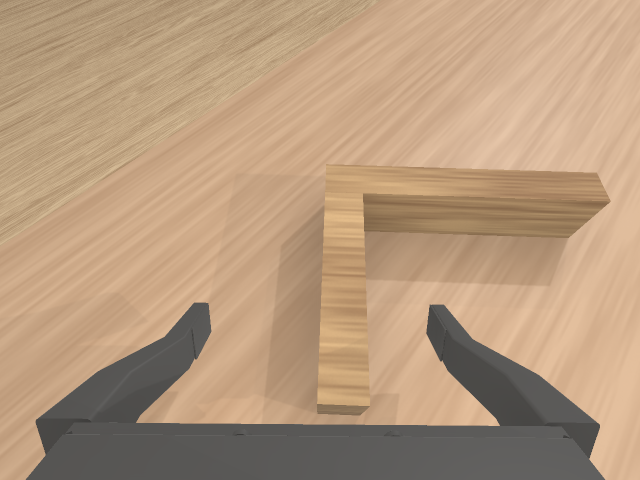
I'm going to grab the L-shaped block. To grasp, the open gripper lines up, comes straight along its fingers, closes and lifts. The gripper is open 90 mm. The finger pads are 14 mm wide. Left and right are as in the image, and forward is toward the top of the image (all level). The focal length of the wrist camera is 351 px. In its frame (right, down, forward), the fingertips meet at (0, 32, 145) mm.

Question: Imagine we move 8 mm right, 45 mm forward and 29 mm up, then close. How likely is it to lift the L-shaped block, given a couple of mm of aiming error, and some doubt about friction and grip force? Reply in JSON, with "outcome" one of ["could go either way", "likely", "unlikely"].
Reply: {"outcome": "unlikely"}

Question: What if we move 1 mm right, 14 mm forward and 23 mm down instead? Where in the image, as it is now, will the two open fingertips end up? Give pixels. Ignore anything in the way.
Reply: (229, 304) and (413, 306)

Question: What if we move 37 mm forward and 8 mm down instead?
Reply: (227, 249) and (410, 250)

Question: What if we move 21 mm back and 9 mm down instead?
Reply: (207, 376) and (430, 378)

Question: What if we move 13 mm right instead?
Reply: (241, 317) and (458, 319)

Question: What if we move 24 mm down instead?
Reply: (223, 334) and (414, 336)

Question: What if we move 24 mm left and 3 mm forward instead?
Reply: (154, 311) and (370, 313)
